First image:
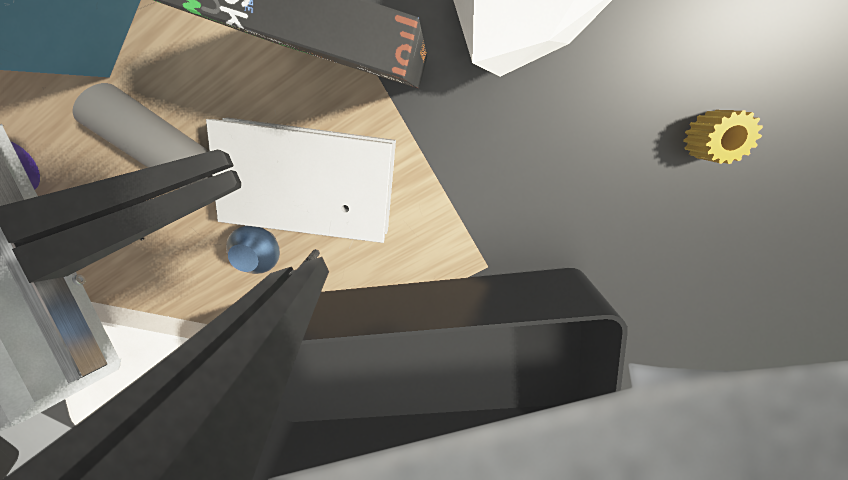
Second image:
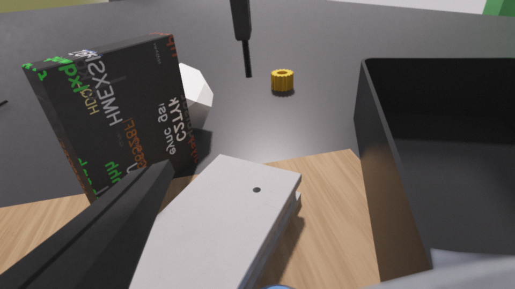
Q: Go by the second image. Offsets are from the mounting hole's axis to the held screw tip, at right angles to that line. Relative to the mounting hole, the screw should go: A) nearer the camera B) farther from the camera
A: A
